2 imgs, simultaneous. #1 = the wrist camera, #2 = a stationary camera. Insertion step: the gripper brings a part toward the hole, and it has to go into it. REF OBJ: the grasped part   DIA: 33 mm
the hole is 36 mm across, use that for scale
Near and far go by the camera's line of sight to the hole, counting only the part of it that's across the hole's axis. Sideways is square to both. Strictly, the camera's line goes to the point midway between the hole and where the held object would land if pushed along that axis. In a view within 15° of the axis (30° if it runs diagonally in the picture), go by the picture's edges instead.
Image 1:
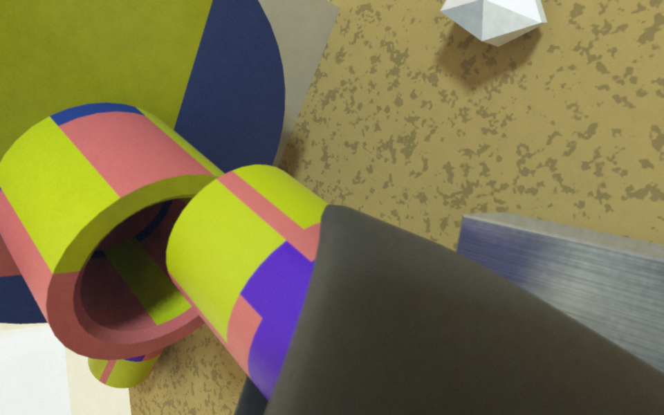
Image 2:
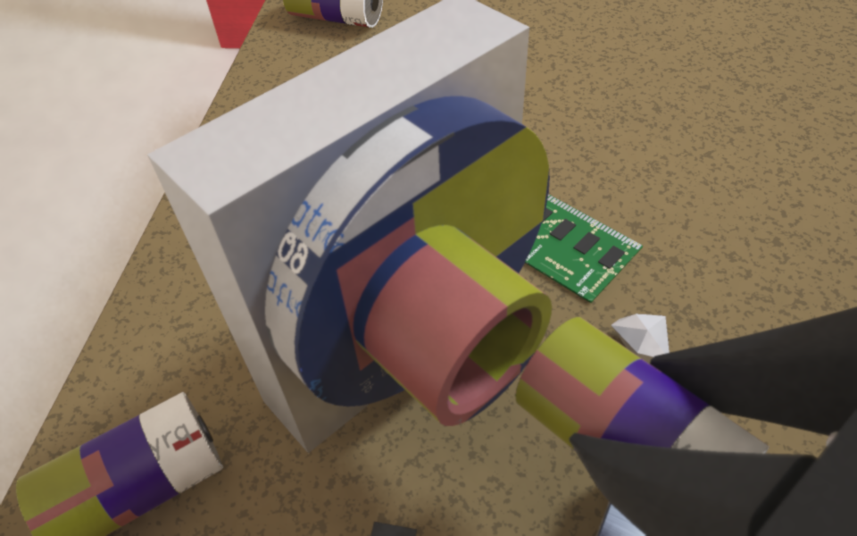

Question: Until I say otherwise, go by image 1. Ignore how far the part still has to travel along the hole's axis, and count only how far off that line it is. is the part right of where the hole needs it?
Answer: yes

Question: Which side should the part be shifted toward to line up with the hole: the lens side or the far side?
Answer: the far side

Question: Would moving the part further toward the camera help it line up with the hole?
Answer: No

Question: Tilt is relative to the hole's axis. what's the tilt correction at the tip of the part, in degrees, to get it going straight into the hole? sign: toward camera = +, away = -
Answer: +2°

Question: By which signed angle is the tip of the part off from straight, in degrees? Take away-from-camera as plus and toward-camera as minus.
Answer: +2°

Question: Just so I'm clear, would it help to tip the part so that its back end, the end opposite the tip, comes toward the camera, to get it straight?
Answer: No
